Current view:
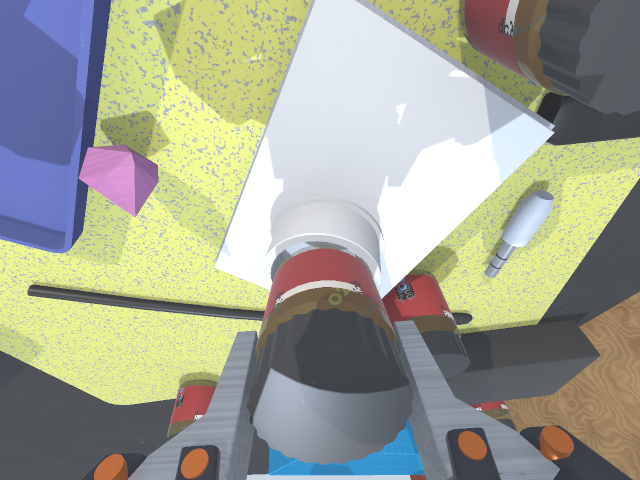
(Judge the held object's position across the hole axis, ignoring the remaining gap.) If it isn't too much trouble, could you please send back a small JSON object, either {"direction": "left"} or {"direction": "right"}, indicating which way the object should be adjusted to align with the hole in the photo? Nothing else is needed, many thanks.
{"direction": "left"}
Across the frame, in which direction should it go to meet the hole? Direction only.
left
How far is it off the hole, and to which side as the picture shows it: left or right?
1.2 mm to the right
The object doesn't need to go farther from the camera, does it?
Yes, it does.
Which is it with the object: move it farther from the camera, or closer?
Move it farther from the camera, 2.3 mm.
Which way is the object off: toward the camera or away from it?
Toward the camera, 2.3 mm.
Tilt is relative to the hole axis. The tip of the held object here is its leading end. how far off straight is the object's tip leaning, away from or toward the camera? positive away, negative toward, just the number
+19°
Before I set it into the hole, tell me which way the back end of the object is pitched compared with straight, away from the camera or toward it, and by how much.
Toward the camera by 19°
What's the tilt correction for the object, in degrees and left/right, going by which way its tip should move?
6° right
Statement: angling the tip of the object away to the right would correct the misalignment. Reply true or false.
true
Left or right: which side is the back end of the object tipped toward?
Right
